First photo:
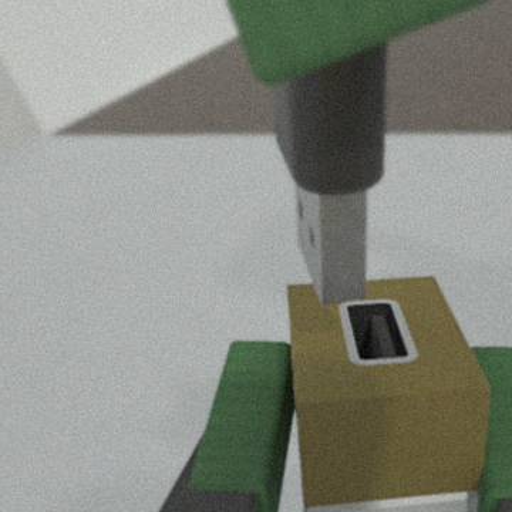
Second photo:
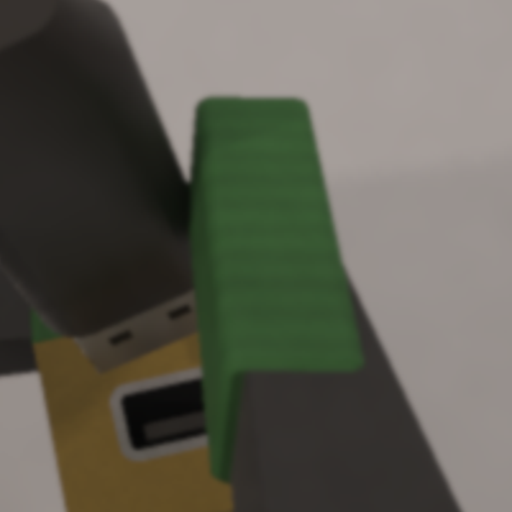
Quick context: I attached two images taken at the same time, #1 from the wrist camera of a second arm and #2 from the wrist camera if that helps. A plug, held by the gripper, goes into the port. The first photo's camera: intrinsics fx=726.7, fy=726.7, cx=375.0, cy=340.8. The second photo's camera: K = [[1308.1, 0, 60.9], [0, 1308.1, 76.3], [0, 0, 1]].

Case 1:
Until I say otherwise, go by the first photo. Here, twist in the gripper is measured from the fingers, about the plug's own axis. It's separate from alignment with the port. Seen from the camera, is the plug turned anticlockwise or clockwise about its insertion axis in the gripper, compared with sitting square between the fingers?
Anticlockwise
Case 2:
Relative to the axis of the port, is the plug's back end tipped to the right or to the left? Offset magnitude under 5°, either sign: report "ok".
ok
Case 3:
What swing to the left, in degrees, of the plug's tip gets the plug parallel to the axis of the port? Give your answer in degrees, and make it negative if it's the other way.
-1
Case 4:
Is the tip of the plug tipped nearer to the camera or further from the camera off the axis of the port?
further
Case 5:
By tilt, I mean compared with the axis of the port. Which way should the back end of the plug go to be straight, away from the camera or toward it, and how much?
Away from the camera, 9 degrees.
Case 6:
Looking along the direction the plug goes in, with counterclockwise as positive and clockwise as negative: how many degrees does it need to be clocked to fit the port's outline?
-8°
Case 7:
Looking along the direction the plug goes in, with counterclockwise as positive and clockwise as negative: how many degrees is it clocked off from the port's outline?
8°
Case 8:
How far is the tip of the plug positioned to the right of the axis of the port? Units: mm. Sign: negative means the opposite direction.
-4.7
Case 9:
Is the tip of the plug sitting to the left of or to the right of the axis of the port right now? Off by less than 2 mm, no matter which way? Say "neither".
left
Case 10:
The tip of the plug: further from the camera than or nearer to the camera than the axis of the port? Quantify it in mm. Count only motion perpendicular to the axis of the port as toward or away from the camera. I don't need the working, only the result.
nearer, 2.6 mm
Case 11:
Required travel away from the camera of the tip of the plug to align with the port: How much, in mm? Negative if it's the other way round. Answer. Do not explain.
2.6
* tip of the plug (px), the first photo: (330, 270)
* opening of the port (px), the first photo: (375, 329)
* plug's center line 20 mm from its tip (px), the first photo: (326, 72)
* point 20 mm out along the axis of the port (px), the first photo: (375, 150)
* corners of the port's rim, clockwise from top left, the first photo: (346, 305), (390, 302), (409, 357), (359, 361)
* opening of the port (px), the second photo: (194, 407)
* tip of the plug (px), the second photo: (154, 325)
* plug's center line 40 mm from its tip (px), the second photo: (22, 97)
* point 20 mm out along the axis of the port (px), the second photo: (187, 319)
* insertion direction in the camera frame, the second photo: [0.11, 0.55, 0.83]
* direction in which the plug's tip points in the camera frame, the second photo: [0.26, 0.51, 0.82]
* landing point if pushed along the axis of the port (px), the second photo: (159, 361)
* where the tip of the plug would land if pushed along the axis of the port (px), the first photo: (332, 342)
